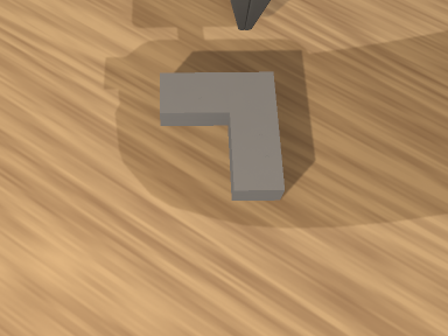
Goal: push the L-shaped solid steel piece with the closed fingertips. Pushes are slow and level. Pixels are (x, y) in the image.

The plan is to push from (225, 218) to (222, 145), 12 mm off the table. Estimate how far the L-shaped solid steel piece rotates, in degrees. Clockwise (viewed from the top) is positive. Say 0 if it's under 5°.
0
